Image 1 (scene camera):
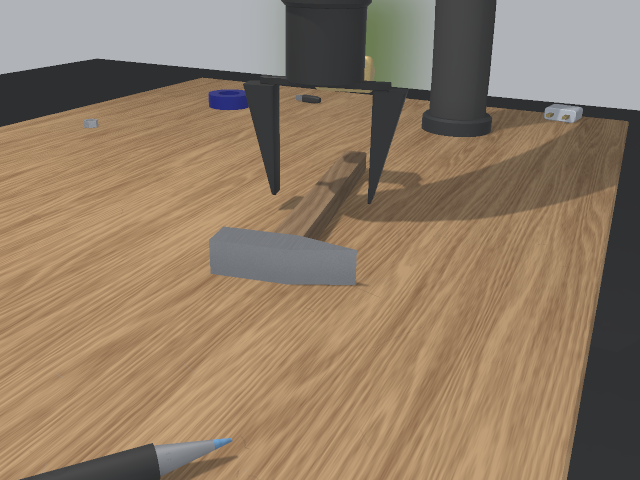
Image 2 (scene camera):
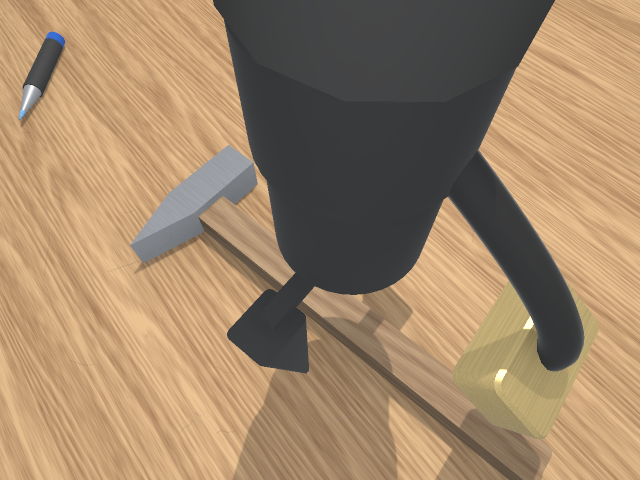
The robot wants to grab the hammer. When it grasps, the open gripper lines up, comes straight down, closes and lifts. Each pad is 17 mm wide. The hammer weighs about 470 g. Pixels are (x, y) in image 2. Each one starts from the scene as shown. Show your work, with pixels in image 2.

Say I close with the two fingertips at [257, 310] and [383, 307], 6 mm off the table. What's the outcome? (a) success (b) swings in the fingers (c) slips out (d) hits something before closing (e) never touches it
Way in: clear.
The fingers overlap it by 14 mm from their tips.
Width at the pads: 49 mm
Once gripped, the pads press on it about 15° from head-on.
Weight: about 470 g
Center of mass: [222, 213], 101 mm horizontally from the middle of where it's gripped
That's more twist than the pads can resist.
Answer: b

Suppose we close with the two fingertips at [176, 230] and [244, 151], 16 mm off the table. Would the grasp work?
Way in: a finger hits the hammer at [165, 219].
Answer: No
